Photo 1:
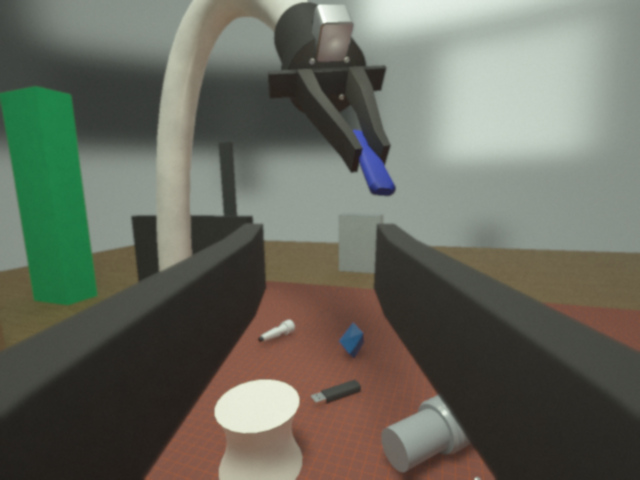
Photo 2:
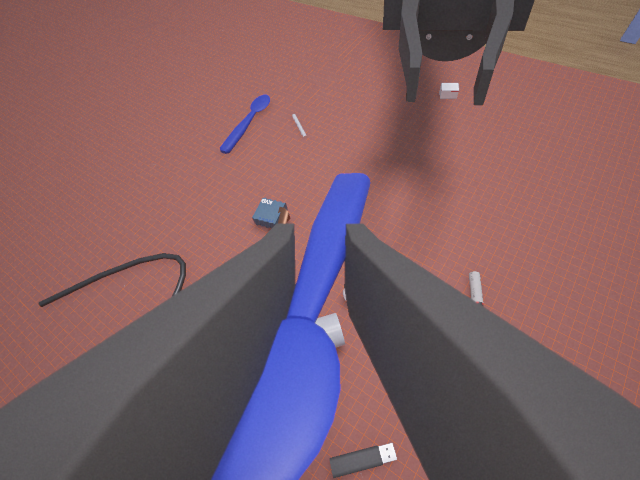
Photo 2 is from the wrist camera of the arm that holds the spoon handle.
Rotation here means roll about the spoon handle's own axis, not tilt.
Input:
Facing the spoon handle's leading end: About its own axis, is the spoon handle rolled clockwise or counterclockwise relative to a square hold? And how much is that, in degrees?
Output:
Clockwise, 7°
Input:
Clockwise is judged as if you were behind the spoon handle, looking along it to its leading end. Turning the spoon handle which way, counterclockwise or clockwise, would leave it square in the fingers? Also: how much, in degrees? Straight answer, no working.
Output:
Clockwise, 7°
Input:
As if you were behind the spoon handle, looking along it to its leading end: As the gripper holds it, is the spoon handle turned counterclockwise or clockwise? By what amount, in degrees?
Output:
Counterclockwise, 7°
